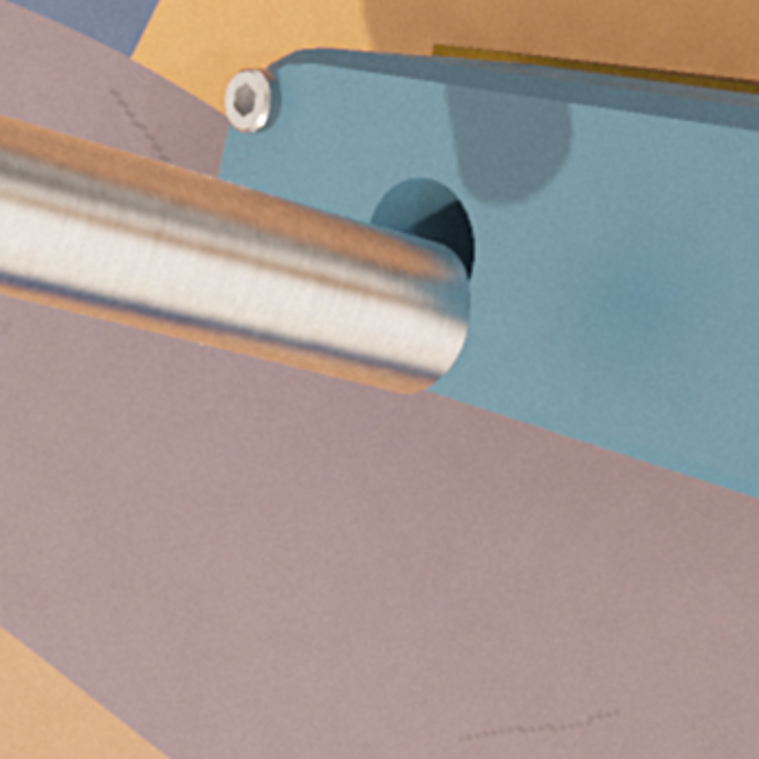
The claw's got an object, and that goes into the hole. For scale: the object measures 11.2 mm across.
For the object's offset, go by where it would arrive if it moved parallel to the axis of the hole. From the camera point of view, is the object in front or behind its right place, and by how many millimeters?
In front, 10.8 mm

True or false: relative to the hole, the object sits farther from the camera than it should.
False

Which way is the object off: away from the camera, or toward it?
toward

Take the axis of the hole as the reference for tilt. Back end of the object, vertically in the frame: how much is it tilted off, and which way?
13°, up

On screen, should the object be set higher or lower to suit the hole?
higher

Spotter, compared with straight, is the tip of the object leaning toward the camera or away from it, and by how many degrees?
Toward the camera, 8°
